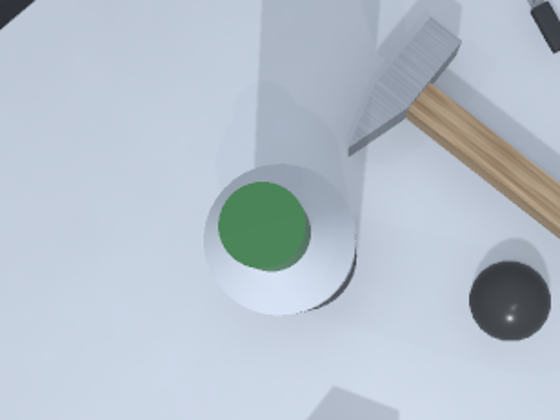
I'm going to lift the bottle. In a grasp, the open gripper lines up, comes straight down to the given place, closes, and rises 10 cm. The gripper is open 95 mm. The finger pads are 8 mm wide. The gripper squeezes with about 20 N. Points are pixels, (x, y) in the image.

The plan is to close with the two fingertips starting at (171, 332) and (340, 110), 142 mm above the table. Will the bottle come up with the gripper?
Yes
